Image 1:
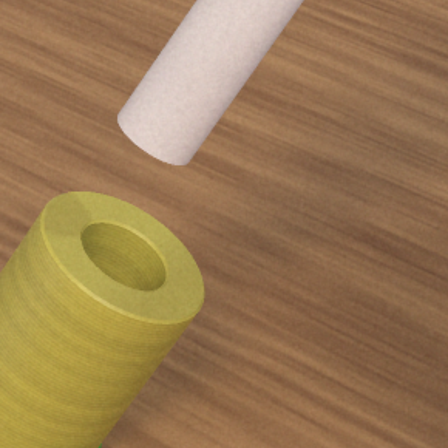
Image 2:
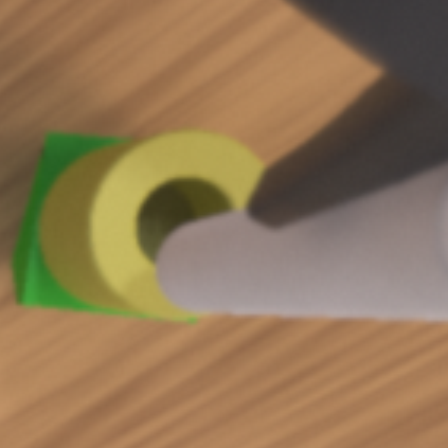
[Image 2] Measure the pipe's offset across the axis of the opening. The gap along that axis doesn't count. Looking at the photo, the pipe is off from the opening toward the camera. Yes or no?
Yes
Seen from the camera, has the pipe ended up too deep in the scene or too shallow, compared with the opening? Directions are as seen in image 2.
Too shallow
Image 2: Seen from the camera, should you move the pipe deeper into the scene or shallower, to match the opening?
Deeper
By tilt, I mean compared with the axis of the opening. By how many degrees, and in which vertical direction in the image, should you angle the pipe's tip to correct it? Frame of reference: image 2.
2.1° up
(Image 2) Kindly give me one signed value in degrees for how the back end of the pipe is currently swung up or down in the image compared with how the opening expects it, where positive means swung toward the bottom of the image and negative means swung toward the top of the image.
-2.1°
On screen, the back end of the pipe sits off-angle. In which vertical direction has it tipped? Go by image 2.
Up
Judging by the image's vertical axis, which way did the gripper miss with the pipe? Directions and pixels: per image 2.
Down
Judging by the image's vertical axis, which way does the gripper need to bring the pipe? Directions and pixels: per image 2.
Up
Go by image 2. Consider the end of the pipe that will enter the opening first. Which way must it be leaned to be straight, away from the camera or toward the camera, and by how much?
Toward the camera, 7.1°
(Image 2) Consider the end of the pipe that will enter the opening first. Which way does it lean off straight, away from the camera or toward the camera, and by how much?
Away from the camera, 7.1°
